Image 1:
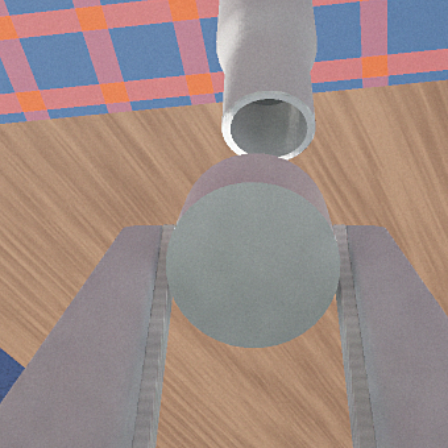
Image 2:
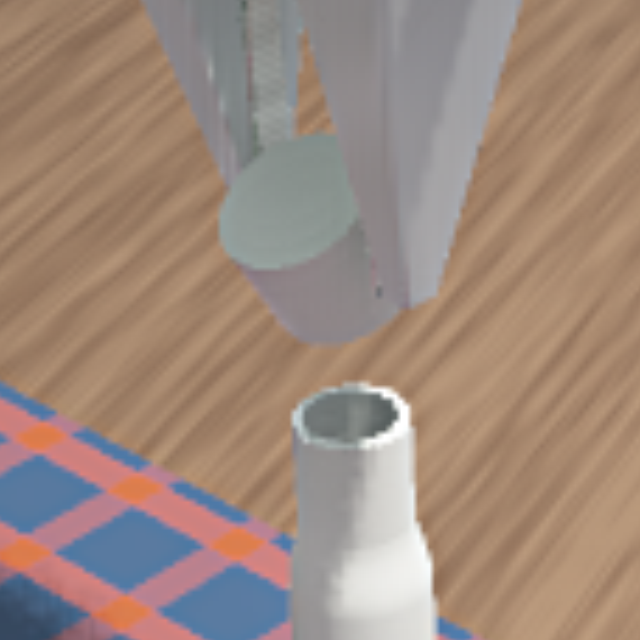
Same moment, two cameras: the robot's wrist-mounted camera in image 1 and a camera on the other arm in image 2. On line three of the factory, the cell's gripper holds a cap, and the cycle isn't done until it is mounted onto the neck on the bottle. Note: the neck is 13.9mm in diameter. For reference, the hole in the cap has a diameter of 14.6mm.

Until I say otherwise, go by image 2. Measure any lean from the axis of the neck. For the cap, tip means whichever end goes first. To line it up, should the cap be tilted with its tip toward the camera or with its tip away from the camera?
Tilt it 20° with its tip toward the camera.
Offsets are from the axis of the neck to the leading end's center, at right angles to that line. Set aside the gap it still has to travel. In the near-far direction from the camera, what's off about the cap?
It's too near the camera.
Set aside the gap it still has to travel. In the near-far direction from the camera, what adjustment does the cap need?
Move it farther from the camera.
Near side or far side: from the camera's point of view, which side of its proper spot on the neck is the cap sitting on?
Near side
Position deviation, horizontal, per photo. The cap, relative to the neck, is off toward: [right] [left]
Right
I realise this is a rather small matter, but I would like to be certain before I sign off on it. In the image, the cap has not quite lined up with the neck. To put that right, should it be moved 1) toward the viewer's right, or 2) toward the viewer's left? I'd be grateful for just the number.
2
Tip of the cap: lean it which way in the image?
Left
